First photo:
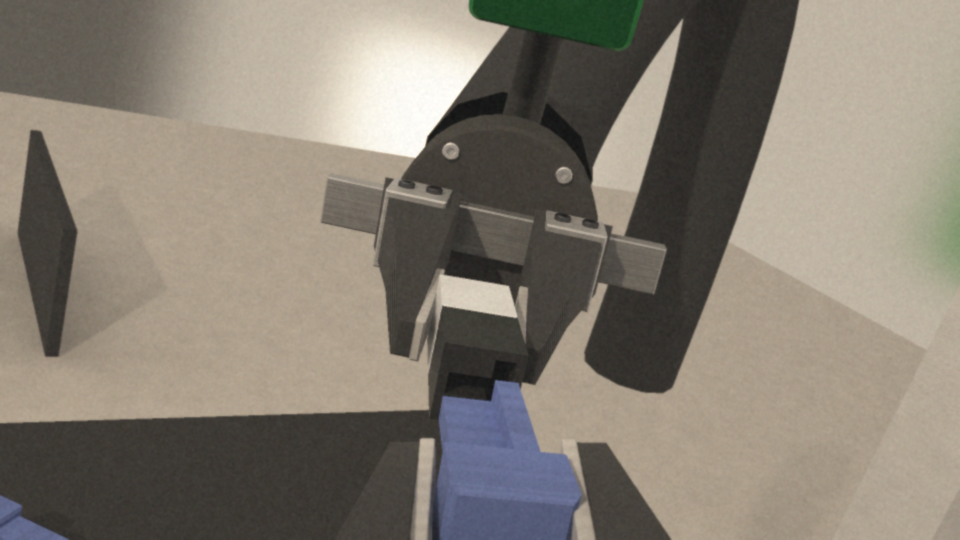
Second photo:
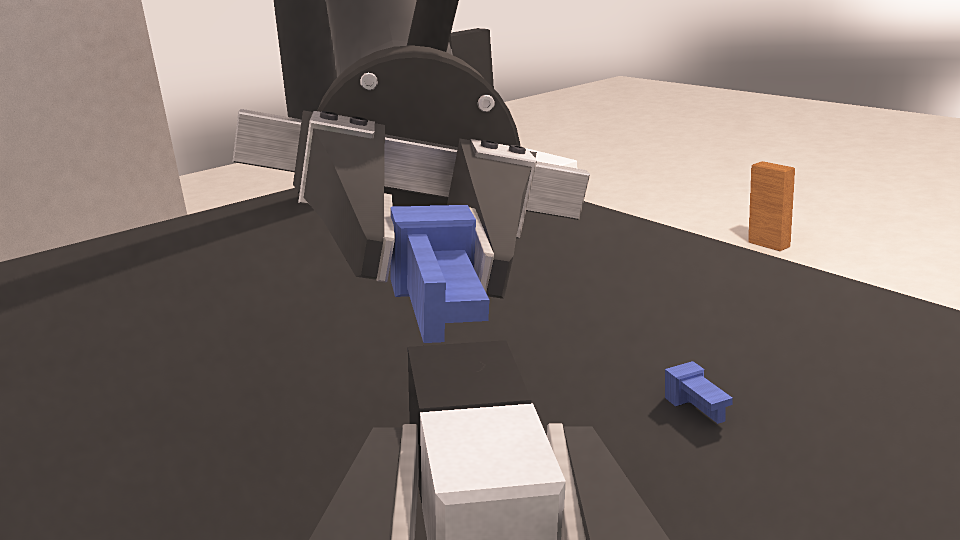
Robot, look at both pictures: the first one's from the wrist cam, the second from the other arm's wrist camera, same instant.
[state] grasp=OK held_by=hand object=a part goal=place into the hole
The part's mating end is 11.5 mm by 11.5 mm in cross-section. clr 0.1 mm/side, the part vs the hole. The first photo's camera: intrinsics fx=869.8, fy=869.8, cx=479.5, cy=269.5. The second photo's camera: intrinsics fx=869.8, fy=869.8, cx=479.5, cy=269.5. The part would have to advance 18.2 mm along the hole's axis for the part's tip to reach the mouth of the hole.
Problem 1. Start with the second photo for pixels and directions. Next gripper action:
Move the part 3.5 mm to the left and 3.7 mm away from the viewer. Then slide it straight in.
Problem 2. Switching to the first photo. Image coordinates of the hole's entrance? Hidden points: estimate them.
(478, 387)
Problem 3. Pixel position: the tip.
(476, 411)
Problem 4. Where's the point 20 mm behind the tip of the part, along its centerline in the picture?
(490, 480)
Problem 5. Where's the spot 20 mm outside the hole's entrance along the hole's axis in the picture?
(486, 444)
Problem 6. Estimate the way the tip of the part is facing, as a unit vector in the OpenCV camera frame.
[-0.10, -0.32, 0.94]
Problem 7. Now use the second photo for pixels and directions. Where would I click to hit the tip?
(456, 312)
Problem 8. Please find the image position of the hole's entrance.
(457, 386)
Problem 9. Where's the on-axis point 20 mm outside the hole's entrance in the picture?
(441, 331)
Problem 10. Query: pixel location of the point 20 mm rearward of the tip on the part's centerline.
(439, 268)
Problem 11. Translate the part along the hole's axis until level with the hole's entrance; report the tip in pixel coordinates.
(472, 360)
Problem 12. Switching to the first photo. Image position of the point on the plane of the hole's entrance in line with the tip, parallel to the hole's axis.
(470, 363)
